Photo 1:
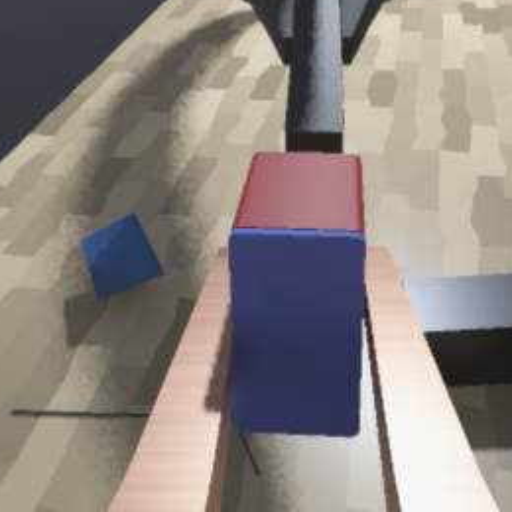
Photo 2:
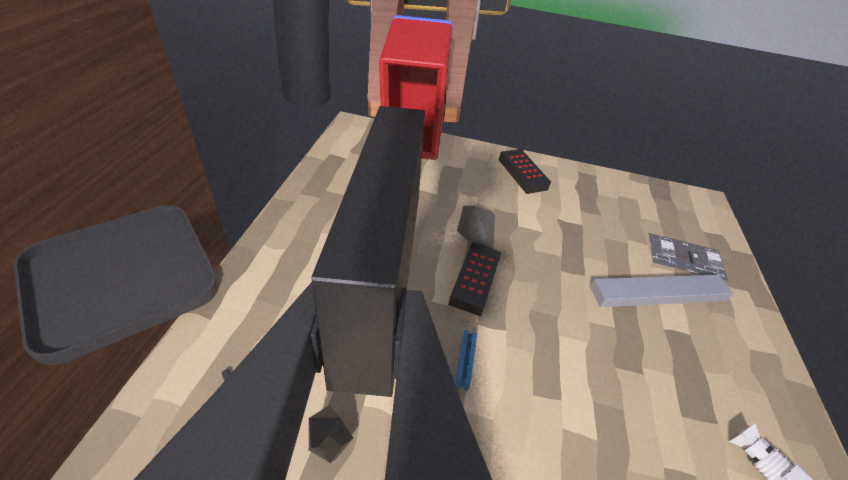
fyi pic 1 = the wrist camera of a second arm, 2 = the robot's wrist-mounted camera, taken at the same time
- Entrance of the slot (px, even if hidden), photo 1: x=306, y=239
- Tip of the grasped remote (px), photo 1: x=314, y=184
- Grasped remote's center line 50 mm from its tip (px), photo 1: x=316, y=78
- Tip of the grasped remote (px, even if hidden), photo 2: x=400, y=156
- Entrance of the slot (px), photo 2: x=411, y=114
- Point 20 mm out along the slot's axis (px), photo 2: x=404, y=148
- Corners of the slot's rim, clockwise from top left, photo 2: x=387, y=66, x=437, y=72, x=431, y=154, x=389, y=150
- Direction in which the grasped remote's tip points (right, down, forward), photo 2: [0.06, -0.62, 0.79]
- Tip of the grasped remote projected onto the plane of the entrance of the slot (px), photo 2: x=409, y=113
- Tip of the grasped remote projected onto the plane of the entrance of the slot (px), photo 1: x=309, y=237
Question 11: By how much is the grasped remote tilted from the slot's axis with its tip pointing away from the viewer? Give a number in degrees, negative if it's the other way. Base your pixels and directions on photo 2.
14.5
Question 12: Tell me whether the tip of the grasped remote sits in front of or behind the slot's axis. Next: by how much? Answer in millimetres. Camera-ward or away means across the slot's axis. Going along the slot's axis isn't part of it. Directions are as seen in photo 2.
0 mm
